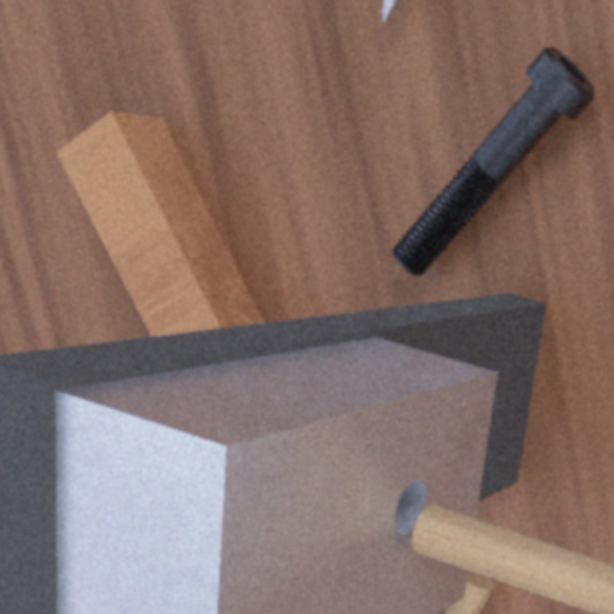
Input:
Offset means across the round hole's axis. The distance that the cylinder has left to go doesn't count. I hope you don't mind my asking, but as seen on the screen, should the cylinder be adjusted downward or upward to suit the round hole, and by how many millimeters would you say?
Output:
Upward, 2.1 mm
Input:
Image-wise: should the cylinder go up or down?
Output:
Up
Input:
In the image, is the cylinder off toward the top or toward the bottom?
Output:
Bottom
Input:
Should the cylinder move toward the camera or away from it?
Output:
toward
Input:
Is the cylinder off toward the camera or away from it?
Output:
away
